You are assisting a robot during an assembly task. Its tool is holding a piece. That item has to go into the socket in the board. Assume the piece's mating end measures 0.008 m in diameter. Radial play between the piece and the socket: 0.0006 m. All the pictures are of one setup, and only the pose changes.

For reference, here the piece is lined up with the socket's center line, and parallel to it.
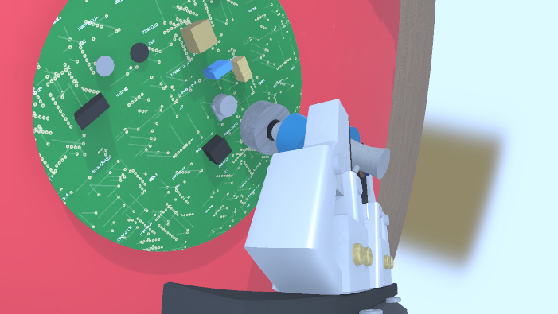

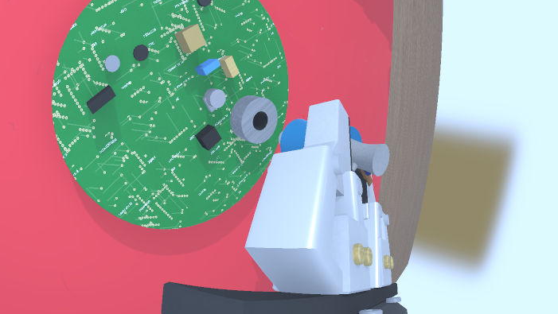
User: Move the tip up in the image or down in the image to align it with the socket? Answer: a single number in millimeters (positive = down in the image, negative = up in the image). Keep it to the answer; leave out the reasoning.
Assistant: -4.2

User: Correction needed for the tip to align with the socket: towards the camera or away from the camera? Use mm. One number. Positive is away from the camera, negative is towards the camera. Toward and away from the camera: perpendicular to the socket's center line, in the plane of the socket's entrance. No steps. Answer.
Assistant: -1.5

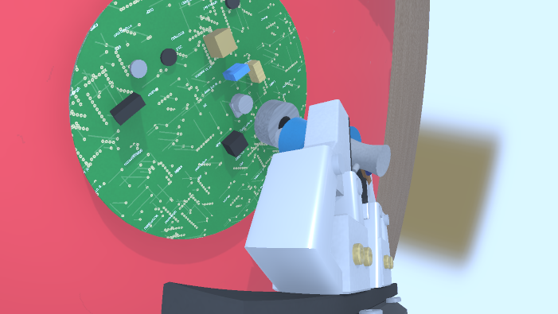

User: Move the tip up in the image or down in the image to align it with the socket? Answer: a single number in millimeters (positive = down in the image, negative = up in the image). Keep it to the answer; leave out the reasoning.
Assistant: -5.1

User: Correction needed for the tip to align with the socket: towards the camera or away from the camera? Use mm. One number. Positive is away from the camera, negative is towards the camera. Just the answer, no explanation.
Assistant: 9.6

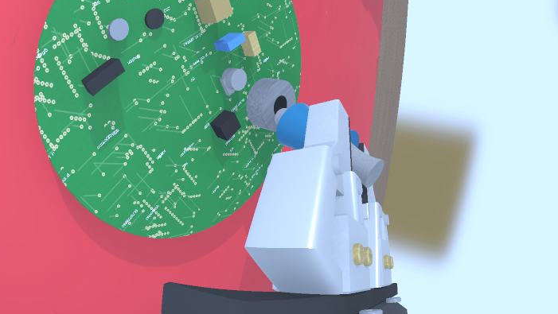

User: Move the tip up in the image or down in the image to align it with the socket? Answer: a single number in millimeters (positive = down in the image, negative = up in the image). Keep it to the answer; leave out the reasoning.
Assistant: -4.0
